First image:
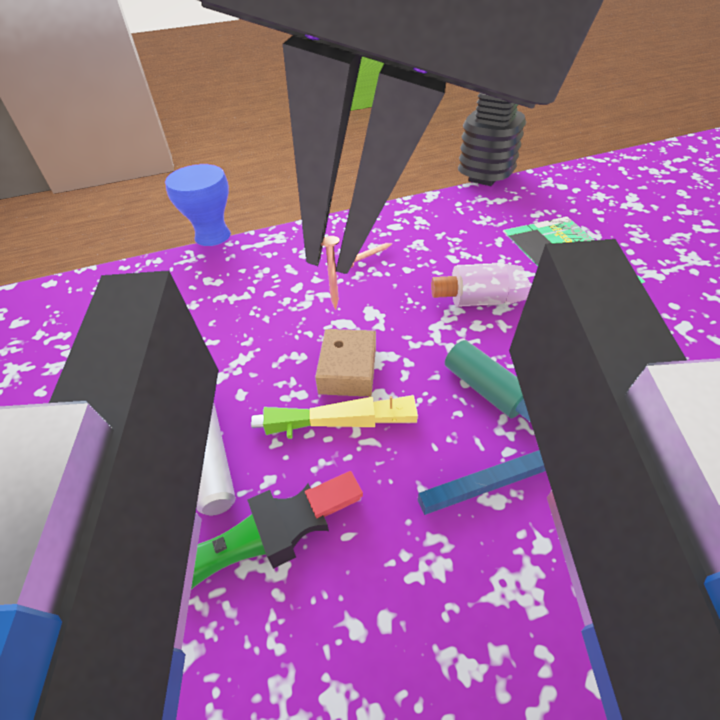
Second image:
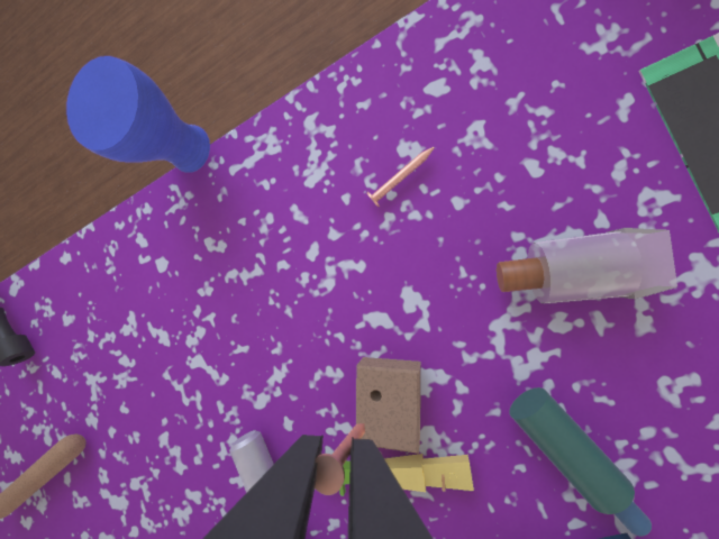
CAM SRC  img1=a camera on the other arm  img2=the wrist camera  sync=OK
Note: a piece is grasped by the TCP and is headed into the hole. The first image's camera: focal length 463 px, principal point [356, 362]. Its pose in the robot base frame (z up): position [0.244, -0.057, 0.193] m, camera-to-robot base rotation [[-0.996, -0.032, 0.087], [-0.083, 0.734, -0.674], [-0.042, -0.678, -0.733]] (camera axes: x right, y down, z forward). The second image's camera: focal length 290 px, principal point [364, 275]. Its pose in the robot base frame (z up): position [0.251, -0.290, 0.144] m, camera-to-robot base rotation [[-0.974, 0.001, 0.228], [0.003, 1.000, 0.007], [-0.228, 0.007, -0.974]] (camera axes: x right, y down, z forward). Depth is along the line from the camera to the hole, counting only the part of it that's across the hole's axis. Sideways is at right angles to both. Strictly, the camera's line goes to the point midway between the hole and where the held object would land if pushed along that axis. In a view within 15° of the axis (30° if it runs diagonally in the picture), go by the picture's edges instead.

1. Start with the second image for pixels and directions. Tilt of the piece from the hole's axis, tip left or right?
Right

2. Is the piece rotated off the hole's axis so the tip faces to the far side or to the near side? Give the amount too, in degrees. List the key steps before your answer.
If it were straight, the piece would be seen about 30° from end-on
It's seen about 23° from end-on
Its back end leans 30 - 23 = 7° to the near side, so its tip points to the far side
Answer: Far side, 7 deg

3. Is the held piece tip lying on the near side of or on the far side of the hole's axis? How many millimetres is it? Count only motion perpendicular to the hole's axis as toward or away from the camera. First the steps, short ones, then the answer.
The second image: tip at [363, 423], hole at [375, 396]
The first image: tip at [335, 309], hole at [338, 344]
Let g be the gap along the axis, d the offset away from the second image's camera, and s the offset to the right in the second image
s ≈ 0.2 mm
In the second image it looks 10.6 mm out along the axis: 0.43 g + 0.9 d = 10.6
In the first image it looks 17.4 mm out along the axis: 0.71 g - 0.58 d - 0.39 s = 17.4
Solving: g = 24.6 mm, d = 0.0 mm
Answer: 0.0 mm
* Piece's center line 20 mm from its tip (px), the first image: [332, 274]
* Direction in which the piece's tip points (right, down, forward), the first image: [0.05, 0.79, 0.62]
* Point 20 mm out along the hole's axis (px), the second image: [366, 417]
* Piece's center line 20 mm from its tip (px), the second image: [347, 446]
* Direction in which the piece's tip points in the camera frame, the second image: [0.25, 0.15, 0.96]
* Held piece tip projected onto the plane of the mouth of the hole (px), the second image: [376, 396]
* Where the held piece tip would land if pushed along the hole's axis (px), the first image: [339, 344]

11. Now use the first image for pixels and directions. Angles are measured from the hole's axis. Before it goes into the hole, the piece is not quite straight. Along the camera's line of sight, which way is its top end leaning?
Away from the camera

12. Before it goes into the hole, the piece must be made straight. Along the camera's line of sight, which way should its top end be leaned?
Toward the camera
